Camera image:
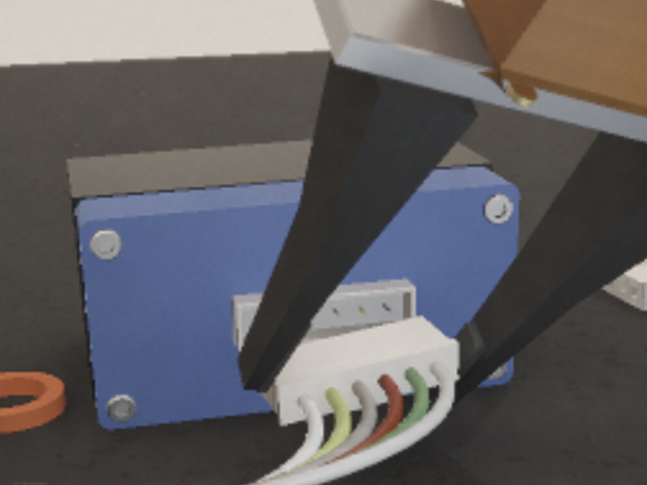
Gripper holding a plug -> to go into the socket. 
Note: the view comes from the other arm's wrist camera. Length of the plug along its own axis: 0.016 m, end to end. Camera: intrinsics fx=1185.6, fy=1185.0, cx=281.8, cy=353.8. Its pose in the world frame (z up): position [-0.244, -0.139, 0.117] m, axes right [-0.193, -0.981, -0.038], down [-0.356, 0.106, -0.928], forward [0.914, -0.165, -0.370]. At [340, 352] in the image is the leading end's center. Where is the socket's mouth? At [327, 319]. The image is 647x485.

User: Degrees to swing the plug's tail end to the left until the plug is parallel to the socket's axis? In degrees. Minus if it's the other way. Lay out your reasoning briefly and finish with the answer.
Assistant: Leading end at [340, 352]
10 mm back along its center line: [359, 371]
If it were straight, that would be at [352, 369]
The difference has a component of 8.2 px to the right
At about 4.64 px/mm, that's 8.2 / 4.64 = 1.8 mm
Its tail end leans asin(1.8 / 10) = 10° that way, so its leading end points to the left
=> 10

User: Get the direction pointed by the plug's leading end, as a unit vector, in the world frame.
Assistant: [0.98, 0.17, 0.09]

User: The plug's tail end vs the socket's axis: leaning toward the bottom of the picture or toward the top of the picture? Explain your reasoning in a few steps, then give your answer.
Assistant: Leading end at [340, 352]
10 mm back along its center line: [359, 371]
If it were straight, that would be at [352, 369]
The difference has a component of 3.8 px toward the bottom of the picture
At about 4.42 px/mm, that's 3.8 / 4.42 = 0.9 mm
Its tail end leans asin(0.9 / 10) = 5° that way, so its leading end points toward the top of the picture
=> Down

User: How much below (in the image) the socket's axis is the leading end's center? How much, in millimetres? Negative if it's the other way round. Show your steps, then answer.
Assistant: Leading end at [340, 352], socket at [327, 319]
Gap along the axis ≈ 13.3 mm
Pushed straight in, it lands at [326, 331]
Its miss has a component of 11.9 px toward the bottom of the picture
Scale that way ≈ 4.14 px/mm
Offset = 11.9 / 4.14 = 2.9 mm
=> 2.9

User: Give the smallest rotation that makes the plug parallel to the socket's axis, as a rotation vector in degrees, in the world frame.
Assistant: [0, 5, -10]

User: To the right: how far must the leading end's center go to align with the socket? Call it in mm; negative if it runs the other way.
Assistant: 0.1

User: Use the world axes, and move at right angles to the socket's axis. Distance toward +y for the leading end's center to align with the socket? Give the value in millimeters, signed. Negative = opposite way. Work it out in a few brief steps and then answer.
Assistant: Move to the right ≈ 0.1 mm, along [0.00, -1.00, -0.04]
Move toward the bottom of the picture ≈ -2.9 mm, along [0.00, 0.04, -1.00]
y: 0.1 × -1.0 + -2.9 × 0.04 = -0.2 mm
=> -0.2

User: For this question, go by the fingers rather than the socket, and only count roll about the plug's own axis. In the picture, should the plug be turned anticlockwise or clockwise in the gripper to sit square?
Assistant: clockwise

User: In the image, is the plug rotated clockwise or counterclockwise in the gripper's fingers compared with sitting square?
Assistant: counterclockwise

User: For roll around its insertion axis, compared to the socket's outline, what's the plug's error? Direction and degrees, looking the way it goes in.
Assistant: Counterclockwise 3°

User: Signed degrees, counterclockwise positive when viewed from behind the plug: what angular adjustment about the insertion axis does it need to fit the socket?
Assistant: -3
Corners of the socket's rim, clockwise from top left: [240, 309], [411, 292], [411, 328], [242, 346]
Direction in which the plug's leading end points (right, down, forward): [-0.36, -0.42, 0.83]
